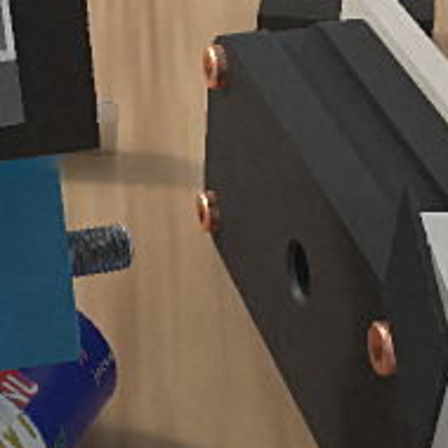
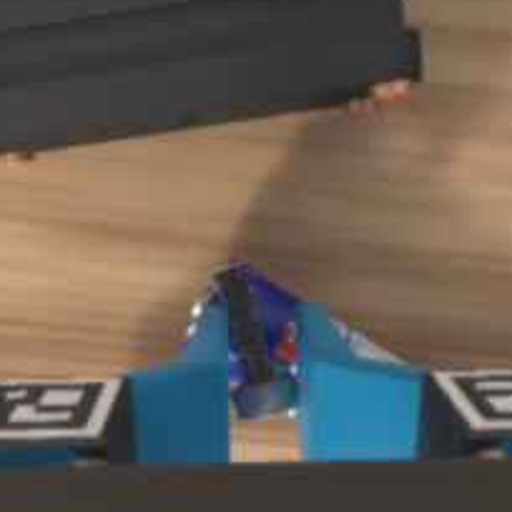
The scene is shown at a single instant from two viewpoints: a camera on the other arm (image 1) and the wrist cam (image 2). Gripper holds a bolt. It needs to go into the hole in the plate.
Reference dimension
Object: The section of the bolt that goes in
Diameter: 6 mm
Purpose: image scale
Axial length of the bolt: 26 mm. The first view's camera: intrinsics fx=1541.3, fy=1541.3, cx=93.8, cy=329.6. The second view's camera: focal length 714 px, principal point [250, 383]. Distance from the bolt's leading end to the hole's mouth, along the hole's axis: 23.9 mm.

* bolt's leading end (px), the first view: [123, 246]
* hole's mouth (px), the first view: [298, 271]
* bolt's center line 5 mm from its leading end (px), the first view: [87, 252]
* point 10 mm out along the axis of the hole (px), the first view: [225, 283]
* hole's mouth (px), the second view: [202, 119]
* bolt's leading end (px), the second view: [225, 266]
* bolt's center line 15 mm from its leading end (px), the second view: [252, 352]
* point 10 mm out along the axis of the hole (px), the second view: [211, 180]
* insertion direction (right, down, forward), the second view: [-0.14, -0.95, -0.28]
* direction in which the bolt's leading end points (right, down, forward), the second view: [-0.30, -0.94, -0.17]
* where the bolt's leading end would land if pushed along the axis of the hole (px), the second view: [201, 114]
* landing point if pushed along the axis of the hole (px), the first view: [304, 219]

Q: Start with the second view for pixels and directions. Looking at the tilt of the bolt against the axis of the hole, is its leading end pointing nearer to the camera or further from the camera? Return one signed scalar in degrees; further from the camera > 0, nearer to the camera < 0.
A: 6

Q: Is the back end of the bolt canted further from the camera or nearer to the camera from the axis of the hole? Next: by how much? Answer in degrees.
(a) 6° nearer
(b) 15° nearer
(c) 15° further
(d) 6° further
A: a

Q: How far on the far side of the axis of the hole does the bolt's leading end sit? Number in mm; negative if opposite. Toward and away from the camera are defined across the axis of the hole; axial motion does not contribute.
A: -9

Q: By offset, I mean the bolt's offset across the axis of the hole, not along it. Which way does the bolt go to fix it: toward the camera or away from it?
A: Away from the camera, 9 mm.

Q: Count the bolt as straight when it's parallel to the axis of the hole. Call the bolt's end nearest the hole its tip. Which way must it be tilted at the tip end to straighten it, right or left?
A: right

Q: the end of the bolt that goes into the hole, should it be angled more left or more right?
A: right
